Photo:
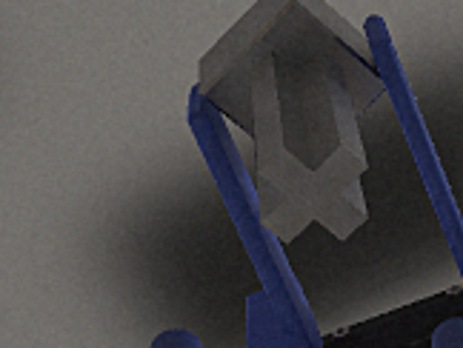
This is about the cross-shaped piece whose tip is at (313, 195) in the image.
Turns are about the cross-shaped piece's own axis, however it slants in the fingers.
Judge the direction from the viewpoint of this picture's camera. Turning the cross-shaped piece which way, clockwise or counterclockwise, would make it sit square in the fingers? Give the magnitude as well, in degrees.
25 degrees clockwise
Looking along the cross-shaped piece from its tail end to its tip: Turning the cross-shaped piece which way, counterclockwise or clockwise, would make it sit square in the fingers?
Counterclockwise
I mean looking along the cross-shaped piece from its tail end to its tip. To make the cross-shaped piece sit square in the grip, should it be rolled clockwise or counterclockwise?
Counterclockwise
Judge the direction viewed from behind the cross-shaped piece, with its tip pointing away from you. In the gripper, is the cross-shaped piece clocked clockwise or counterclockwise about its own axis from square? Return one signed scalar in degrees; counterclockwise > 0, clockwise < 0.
-25
